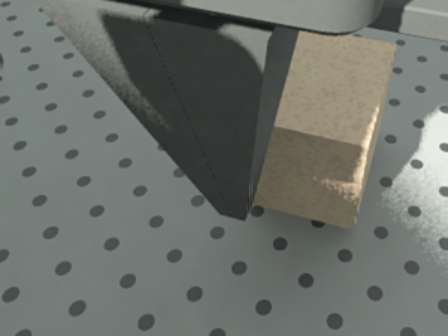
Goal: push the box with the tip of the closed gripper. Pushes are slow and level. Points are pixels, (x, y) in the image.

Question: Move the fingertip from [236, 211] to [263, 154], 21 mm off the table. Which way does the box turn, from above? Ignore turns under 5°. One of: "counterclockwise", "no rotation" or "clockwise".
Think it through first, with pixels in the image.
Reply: In the image, it goes mostly up.
The center of mass is at [321, 126]. Projected to the push's height, it's at [320, 137].
The push's line passes left of the center of mass.
Pushing up, left of the center of mass, turns it clockwise.
Answer: clockwise
